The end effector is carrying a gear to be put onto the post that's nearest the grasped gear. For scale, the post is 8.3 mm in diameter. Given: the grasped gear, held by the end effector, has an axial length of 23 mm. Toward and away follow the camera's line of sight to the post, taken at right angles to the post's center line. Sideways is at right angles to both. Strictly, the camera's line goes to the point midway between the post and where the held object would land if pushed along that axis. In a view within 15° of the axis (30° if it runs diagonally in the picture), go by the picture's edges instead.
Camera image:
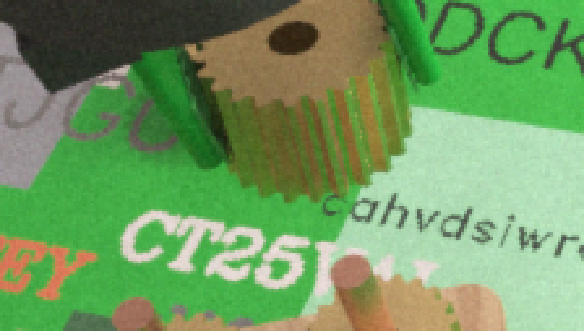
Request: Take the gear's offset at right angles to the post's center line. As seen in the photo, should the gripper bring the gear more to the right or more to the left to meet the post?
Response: It should bring it more to the left.
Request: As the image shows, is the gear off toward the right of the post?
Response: Yes
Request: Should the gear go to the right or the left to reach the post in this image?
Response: The left
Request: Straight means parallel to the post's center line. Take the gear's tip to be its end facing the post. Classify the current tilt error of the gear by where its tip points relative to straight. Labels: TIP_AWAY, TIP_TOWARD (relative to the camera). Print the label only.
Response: TIP_TOWARD
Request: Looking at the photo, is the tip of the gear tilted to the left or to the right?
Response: To the left.
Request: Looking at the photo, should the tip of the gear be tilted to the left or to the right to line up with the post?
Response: To the right.
